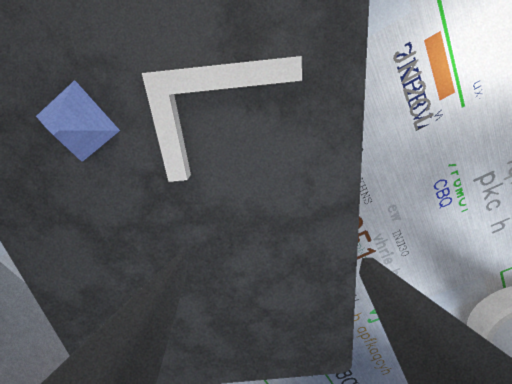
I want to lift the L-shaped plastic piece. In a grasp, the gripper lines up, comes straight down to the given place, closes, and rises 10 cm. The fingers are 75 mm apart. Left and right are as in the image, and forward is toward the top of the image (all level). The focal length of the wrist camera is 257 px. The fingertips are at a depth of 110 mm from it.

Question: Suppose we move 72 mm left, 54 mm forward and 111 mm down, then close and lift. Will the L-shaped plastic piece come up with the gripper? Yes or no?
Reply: Yes

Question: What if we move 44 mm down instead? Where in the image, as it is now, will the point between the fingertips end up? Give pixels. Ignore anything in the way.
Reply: (268, 216)

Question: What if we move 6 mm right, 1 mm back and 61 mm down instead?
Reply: (275, 205)
